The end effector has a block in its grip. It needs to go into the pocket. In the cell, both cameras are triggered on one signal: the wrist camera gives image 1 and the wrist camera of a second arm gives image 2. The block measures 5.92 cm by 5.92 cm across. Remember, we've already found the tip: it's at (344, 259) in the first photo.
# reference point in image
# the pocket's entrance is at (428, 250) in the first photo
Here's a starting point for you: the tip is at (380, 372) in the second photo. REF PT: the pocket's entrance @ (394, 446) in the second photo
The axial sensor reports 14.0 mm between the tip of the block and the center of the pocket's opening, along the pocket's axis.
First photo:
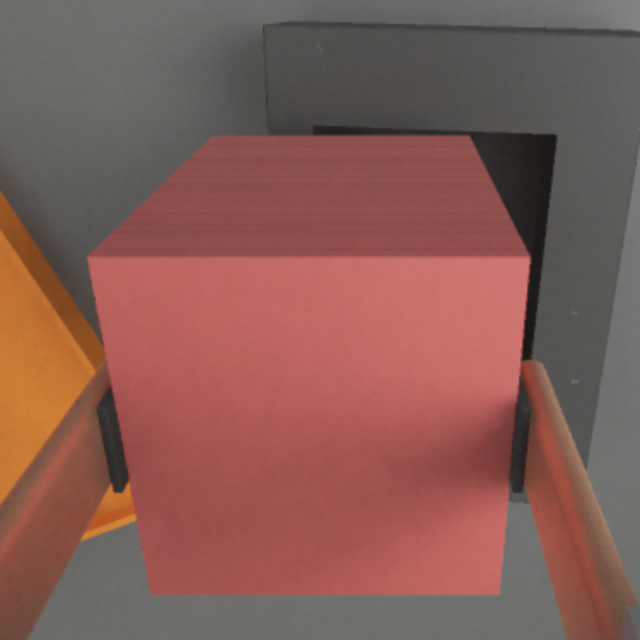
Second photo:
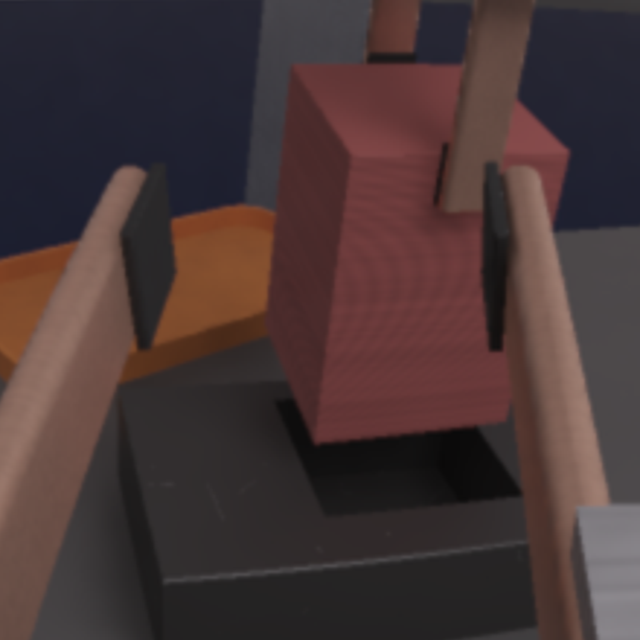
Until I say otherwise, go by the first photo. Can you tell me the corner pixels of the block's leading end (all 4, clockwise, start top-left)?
(212, 135), (469, 135), (457, 367), (236, 367)

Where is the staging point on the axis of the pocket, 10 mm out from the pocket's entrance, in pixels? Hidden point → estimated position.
(426, 261)

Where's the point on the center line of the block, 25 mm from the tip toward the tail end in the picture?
(339, 295)

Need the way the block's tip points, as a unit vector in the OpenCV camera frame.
[0.00, -0.49, 0.87]

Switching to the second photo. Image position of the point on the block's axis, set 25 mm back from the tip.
(391, 304)

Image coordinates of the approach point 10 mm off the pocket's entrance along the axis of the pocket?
(398, 419)

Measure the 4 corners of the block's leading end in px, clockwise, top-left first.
(264, 325), (435, 312), (505, 422), (314, 444)

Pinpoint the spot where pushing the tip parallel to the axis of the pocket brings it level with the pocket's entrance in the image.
(375, 410)

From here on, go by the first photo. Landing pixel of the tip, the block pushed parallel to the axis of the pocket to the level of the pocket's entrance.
(352, 244)

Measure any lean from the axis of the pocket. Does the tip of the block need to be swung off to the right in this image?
Yes.

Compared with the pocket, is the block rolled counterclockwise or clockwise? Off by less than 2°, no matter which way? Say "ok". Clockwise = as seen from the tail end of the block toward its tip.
ok

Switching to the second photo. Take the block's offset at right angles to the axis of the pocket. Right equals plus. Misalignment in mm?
-7 mm
